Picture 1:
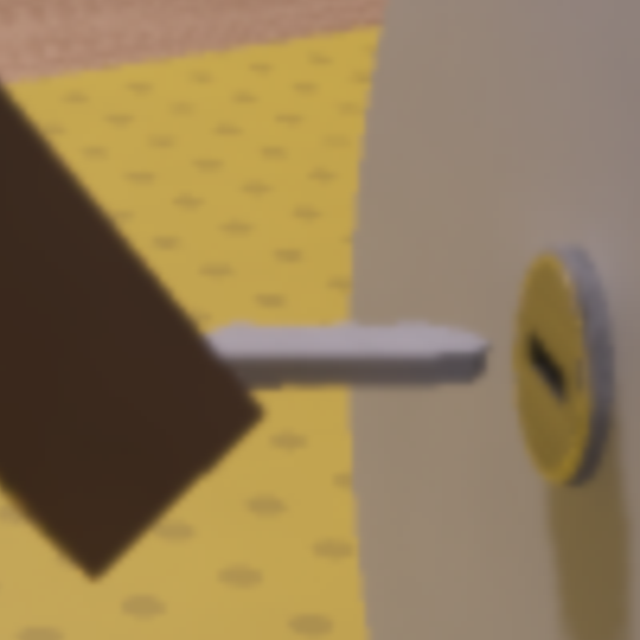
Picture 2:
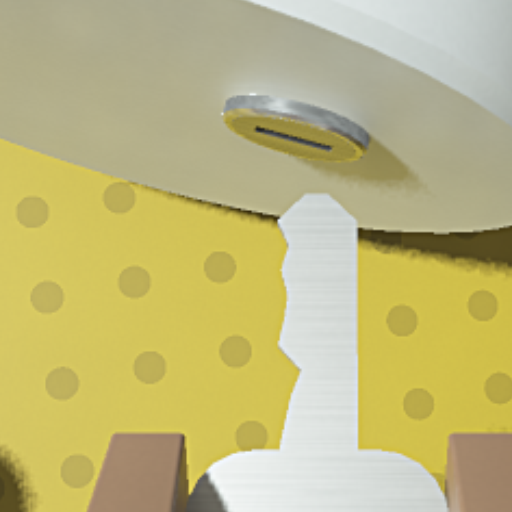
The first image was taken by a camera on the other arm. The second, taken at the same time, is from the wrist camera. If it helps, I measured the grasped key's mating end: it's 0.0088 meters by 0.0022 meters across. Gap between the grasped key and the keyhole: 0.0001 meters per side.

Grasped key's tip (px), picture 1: (477, 352)
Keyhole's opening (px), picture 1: (547, 367)
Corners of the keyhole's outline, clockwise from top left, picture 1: (530, 327), (568, 376), (564, 409), (527, 358)
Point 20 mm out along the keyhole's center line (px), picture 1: (275, 377)
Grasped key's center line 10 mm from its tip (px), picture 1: (350, 353)
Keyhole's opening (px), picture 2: (293, 138)
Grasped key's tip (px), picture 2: (316, 197)
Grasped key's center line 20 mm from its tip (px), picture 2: (316, 373)
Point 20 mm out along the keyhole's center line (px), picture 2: (251, 305)
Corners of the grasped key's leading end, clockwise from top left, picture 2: (304, 194), (328, 194), (328, 200), (305, 200)
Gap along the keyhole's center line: 6.7 mm
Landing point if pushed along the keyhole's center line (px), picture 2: (330, 141)
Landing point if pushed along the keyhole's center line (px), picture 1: (568, 349)
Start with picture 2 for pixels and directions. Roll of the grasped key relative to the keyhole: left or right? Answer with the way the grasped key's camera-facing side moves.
Left
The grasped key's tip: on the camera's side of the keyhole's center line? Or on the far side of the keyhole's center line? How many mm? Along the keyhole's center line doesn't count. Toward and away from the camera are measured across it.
2.8 mm to the camera's side
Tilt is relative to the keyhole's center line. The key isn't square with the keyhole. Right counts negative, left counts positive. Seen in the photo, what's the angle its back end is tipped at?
-13°
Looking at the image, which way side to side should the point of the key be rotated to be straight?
Right
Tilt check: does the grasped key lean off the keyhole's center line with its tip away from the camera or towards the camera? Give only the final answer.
Away
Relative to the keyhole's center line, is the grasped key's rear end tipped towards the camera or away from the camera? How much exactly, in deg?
6° towards
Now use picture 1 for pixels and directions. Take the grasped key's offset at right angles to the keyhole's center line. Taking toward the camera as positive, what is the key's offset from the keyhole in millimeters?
4.9 mm
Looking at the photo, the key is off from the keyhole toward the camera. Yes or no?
Yes
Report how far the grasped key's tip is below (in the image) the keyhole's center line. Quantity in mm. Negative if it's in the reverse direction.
-1.3
